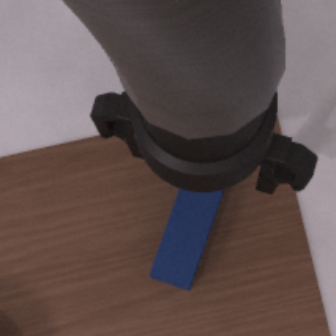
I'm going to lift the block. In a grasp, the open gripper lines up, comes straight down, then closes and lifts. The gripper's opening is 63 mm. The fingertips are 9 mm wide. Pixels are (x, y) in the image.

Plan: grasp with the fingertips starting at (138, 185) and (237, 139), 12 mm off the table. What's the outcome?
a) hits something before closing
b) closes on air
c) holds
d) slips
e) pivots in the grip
d
